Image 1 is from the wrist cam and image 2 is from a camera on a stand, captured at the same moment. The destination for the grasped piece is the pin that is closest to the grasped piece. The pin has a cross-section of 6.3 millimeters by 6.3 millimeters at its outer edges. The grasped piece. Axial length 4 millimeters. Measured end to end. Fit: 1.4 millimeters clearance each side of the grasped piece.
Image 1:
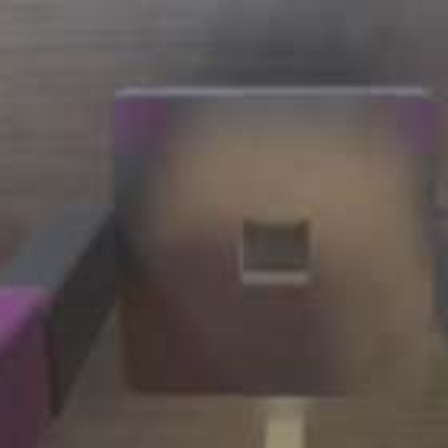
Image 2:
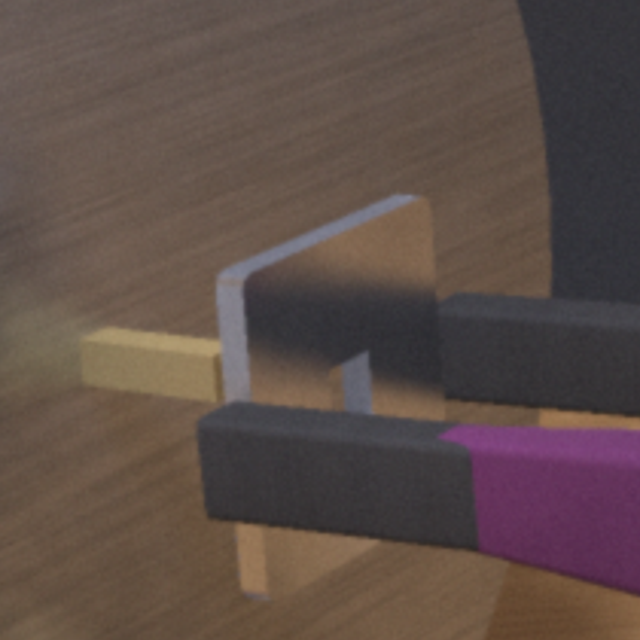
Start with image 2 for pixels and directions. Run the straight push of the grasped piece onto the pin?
Yes. It's lined up and straight, so guide it straight on.
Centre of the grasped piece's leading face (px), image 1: (275, 241)
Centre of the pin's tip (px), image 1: (279, 204)
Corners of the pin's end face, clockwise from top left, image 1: (257, 184), (300, 184), (300, 225), (258, 224)
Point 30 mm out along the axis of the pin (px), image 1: (270, 272)
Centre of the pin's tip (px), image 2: (228, 372)
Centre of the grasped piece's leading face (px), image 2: (323, 391)
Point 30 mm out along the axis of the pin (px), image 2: (421, 397)
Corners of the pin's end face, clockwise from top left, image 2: (212, 356), (240, 343), (244, 389), (216, 402)
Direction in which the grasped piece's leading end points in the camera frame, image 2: [-0.82, -0.07, 0.57]
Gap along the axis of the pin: 14.9 mm
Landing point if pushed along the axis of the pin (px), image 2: (229, 378)
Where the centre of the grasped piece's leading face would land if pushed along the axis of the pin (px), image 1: (279, 210)
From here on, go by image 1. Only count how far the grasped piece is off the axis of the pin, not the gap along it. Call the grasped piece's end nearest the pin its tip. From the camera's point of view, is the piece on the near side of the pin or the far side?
The far side.
